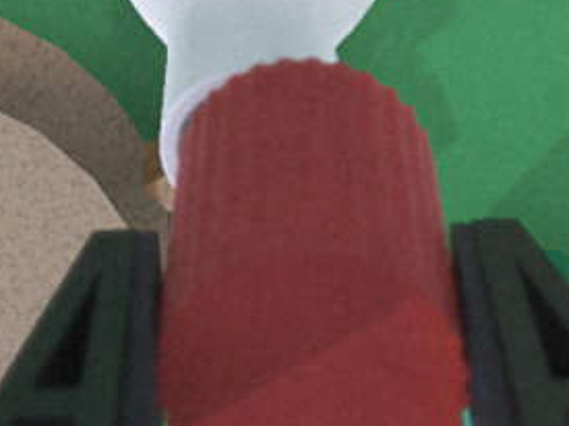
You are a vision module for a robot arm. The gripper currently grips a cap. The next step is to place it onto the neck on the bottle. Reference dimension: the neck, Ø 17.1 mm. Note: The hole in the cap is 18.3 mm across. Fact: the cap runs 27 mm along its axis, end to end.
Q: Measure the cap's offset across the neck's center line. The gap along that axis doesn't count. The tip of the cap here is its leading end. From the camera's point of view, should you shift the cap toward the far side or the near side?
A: The far side

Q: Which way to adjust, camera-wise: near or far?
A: Far.

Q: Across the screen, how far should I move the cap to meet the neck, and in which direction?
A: 5.0 mm to the left

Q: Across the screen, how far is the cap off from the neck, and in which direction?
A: 5.0 mm to the right
